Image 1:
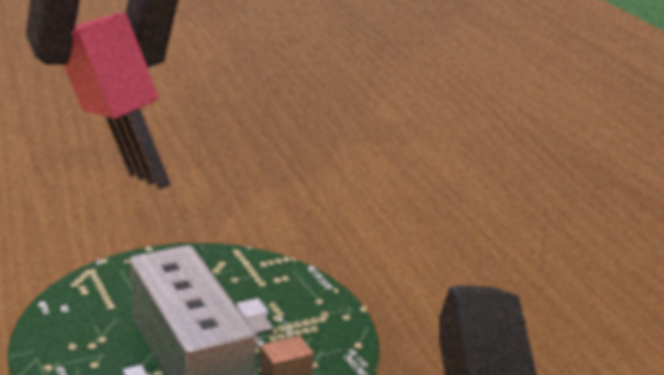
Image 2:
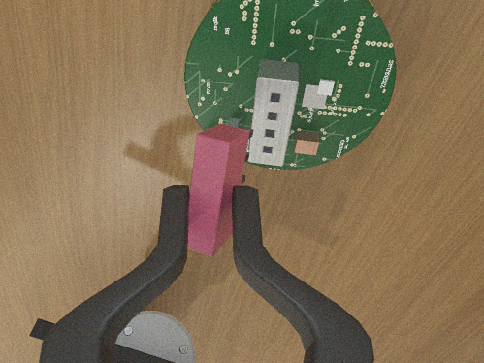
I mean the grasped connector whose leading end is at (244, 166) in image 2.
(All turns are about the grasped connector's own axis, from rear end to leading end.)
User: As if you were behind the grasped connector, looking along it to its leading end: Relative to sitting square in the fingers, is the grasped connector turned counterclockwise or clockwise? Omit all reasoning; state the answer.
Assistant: clockwise

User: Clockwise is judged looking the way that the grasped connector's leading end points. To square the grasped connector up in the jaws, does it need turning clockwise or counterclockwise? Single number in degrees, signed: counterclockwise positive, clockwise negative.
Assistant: 7

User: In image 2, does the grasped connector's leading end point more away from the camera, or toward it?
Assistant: away
